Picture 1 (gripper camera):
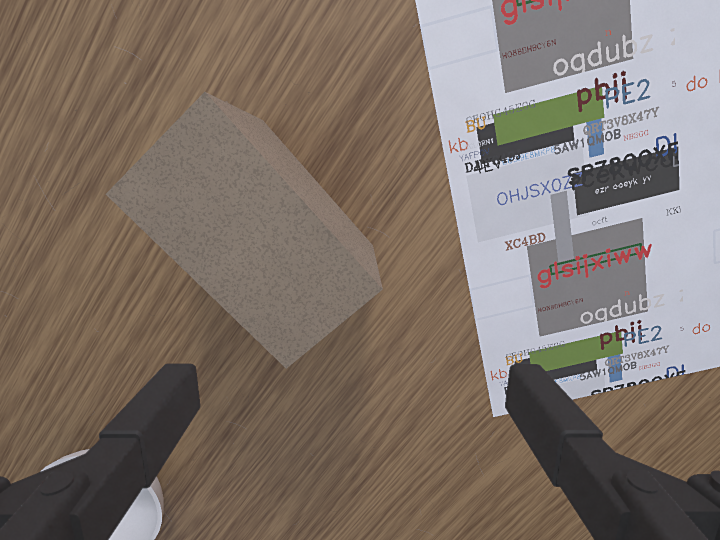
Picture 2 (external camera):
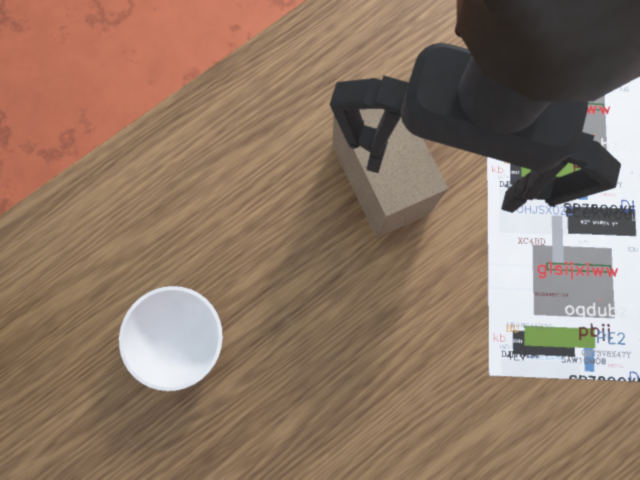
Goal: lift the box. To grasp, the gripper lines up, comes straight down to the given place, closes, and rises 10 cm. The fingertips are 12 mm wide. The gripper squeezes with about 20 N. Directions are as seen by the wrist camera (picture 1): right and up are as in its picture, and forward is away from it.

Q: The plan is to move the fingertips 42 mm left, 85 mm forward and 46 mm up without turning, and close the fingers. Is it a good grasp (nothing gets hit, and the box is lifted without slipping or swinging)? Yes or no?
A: No
